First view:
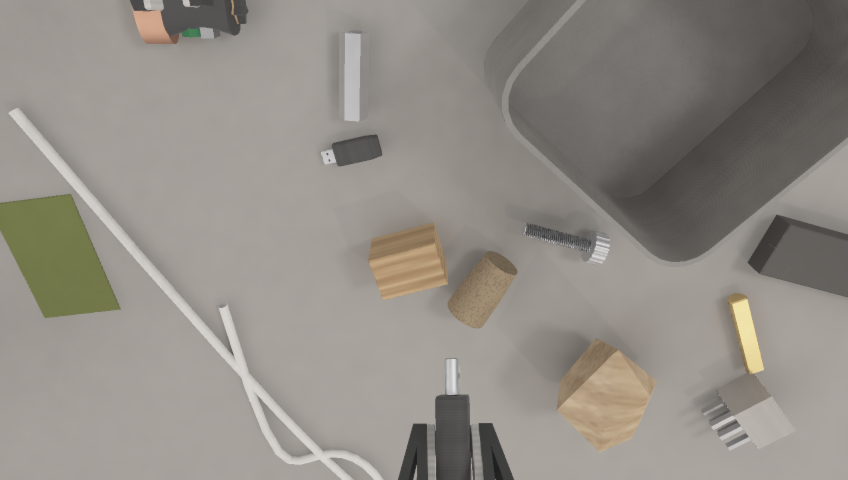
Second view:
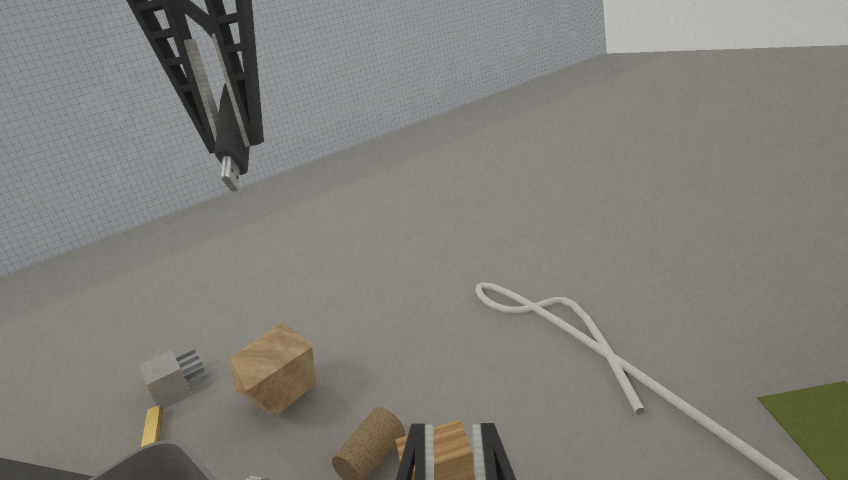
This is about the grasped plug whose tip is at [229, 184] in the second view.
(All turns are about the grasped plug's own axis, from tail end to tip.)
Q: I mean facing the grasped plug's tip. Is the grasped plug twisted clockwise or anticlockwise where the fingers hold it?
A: Clockwise
